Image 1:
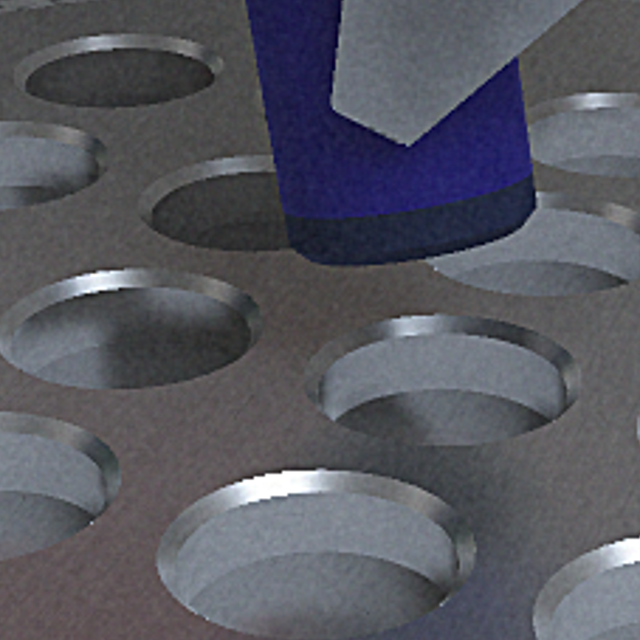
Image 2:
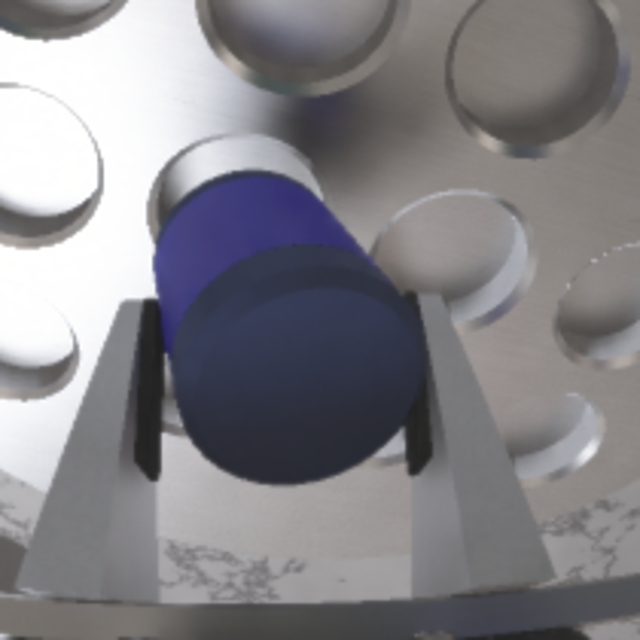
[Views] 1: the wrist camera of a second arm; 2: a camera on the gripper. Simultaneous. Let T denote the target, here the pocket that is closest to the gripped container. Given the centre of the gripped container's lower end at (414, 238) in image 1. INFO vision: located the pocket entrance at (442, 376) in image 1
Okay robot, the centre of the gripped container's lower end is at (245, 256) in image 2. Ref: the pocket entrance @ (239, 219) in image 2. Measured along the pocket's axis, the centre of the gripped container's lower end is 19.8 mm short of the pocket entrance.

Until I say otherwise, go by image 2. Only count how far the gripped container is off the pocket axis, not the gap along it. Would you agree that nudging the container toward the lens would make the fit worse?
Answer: Yes
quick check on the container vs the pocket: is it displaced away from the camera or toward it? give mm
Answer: toward the camera, 4.1 mm
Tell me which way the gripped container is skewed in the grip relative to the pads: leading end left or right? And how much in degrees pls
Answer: Left, 13 deg
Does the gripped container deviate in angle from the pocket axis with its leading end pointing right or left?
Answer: Left
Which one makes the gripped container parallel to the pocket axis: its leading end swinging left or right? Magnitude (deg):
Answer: Right, 12 deg
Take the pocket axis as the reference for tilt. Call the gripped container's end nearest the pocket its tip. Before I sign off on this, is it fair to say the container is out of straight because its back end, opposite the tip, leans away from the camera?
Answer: No
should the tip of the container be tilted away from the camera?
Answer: no
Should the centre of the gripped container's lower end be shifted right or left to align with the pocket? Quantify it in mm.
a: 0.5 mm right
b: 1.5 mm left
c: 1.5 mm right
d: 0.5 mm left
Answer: b
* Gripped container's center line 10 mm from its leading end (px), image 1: (403, 164)
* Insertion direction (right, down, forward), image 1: [0.00, 0.83, 0.56]
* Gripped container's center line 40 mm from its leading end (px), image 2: (300, 372)
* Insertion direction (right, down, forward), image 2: [0.00, -0.57, 0.82]
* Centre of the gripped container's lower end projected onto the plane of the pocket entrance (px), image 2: (248, 202)
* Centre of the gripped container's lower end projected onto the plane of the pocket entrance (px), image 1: (415, 369)
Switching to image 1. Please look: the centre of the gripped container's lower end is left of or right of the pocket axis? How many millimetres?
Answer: Left, 3.8 mm
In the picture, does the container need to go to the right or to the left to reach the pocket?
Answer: It needs to go to the right.
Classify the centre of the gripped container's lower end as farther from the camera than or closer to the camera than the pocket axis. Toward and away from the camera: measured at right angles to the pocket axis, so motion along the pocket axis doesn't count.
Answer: Farther
